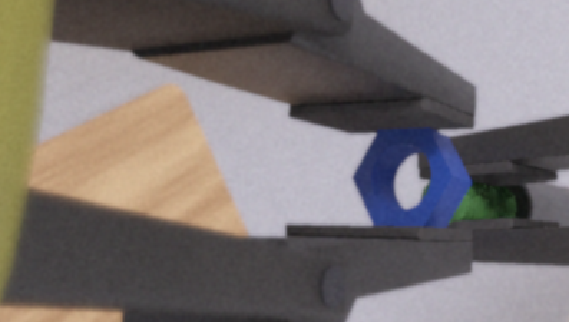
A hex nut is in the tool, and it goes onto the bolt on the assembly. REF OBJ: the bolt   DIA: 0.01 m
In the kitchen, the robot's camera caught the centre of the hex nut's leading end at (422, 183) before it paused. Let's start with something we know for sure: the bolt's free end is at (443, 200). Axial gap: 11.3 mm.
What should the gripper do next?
Swing the hex nut's tail end 3 degrees down in the image, pivoting on its leading end. Move the hex nut 2.4 mm down in the image and 0.9 mm away from the camera. Then push it straight on.
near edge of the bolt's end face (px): (466, 204)
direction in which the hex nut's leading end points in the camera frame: [0.44, 0.08, 0.90]
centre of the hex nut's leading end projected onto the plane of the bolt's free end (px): (449, 188)
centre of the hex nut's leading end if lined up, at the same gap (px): (416, 196)
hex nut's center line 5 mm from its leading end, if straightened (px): (409, 181)
